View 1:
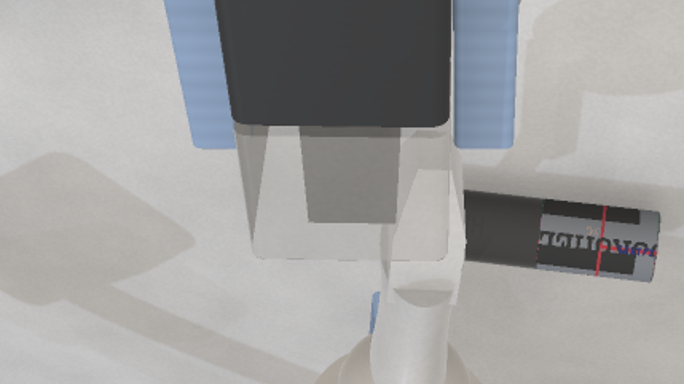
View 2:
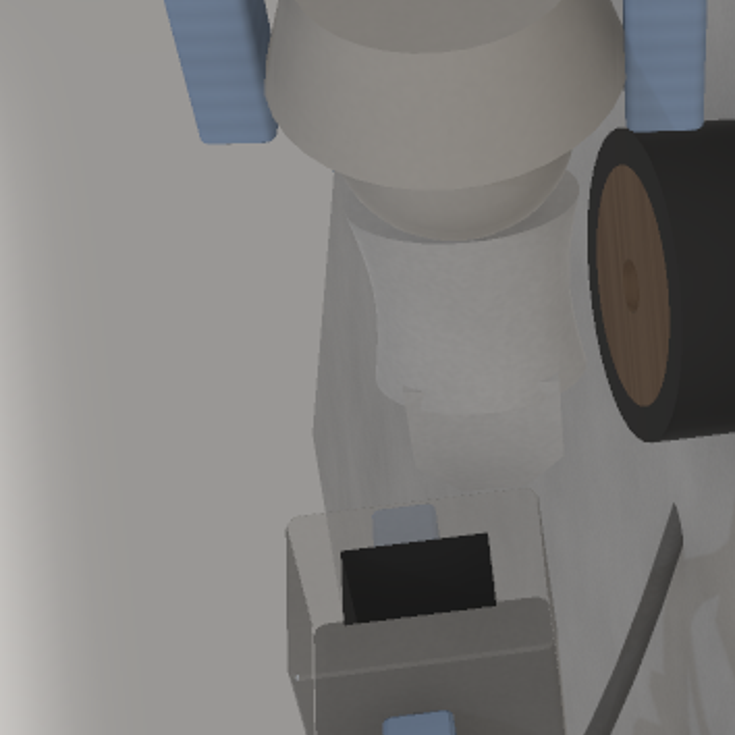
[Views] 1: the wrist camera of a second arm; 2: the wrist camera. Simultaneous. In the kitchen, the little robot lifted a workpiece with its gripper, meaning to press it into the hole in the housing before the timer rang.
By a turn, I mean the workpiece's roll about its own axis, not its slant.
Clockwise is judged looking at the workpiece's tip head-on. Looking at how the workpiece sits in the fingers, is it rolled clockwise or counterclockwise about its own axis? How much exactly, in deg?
clockwise, 4.1°
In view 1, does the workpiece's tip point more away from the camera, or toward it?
toward
